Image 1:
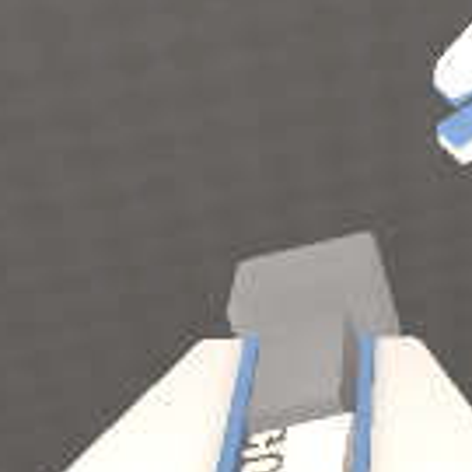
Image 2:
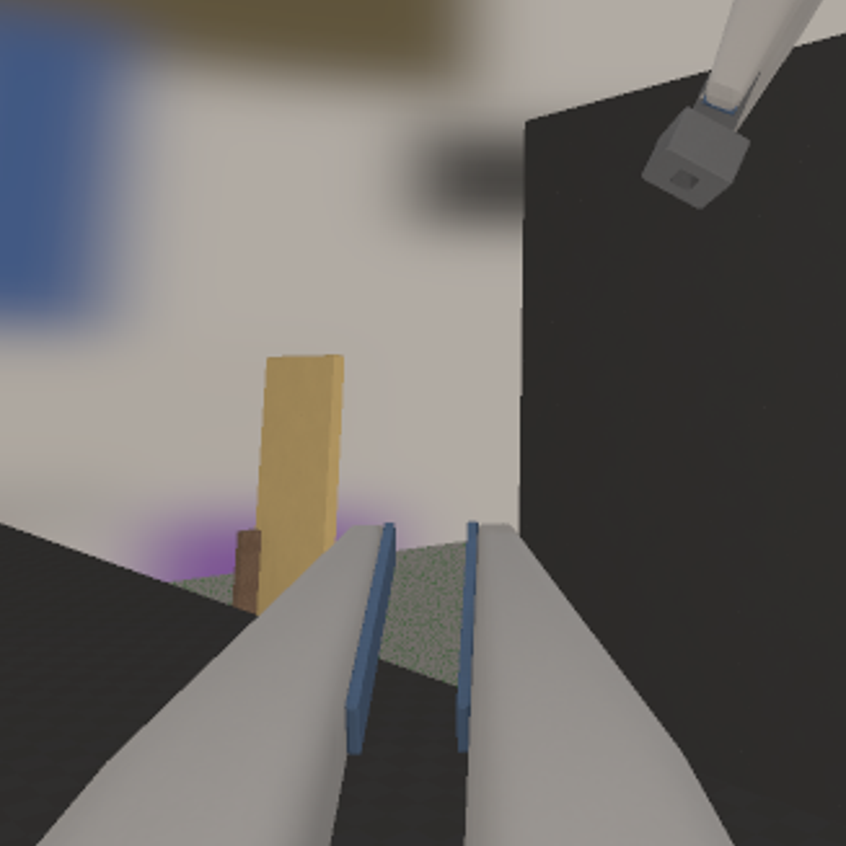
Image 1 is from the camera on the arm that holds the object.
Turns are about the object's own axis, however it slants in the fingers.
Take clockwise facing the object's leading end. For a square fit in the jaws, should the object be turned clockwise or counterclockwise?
counterclockwise
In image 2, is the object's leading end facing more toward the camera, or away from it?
toward
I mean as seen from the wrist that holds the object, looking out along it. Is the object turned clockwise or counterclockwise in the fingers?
counterclockwise
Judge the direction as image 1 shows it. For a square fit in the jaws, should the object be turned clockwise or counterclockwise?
clockwise
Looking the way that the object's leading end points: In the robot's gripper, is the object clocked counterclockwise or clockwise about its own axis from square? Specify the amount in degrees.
14° counterclockwise
